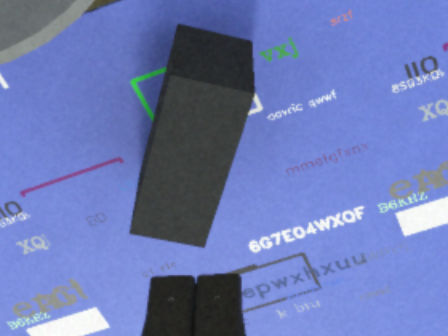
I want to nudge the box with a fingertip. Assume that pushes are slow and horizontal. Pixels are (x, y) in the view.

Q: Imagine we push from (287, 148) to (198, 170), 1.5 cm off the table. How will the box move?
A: It slides, and turns clockwise by about 20° (seen from above).
